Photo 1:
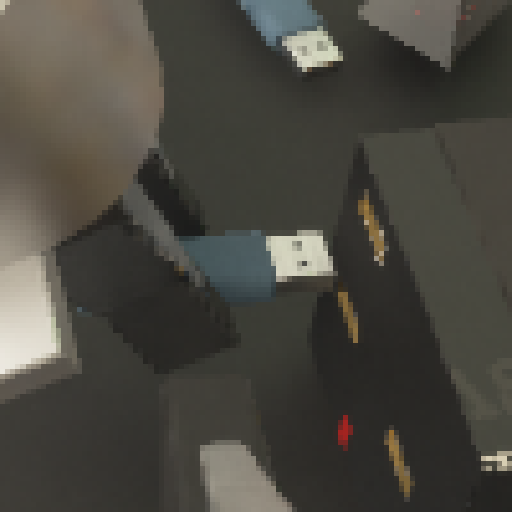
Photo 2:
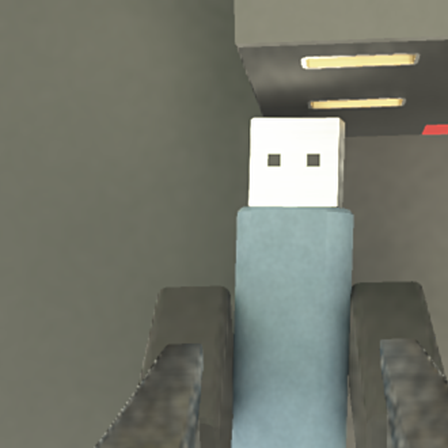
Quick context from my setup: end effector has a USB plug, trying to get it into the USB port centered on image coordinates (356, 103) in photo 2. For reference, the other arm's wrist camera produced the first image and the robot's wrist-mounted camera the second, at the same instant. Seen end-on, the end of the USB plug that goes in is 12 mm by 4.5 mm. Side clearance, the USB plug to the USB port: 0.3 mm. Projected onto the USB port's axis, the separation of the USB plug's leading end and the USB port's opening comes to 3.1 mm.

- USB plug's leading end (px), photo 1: (327, 260)
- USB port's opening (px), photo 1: (347, 309)
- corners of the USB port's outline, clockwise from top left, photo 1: (340, 276), (359, 328), (354, 342), (336, 291)
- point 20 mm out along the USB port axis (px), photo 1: (251, 324)
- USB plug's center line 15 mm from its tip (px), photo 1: (253, 267)
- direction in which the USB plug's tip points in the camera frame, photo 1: [0.99, -0.12, 0.05]
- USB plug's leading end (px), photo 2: (298, 119)
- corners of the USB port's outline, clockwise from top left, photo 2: (310, 101), (402, 98), (400, 105), (311, 108)
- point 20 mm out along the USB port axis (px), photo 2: (359, 247)
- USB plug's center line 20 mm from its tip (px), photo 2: (293, 269)
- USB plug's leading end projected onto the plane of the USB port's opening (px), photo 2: (297, 96)
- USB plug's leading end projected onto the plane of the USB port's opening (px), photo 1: (341, 258)
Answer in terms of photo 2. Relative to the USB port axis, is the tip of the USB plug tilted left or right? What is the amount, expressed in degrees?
3° right
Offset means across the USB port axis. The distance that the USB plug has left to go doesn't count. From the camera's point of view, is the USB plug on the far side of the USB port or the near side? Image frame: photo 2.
The near side
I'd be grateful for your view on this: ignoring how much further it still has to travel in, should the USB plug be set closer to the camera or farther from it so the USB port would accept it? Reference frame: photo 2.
farther
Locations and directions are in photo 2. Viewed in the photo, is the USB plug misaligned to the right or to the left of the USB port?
Left
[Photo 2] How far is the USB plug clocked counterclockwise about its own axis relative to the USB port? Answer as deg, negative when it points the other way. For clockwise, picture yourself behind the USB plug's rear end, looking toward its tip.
10
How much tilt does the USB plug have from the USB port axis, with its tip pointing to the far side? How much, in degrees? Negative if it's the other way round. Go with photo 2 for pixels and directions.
0
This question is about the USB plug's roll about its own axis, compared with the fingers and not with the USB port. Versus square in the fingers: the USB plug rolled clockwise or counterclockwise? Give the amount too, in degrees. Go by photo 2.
12° counterclockwise
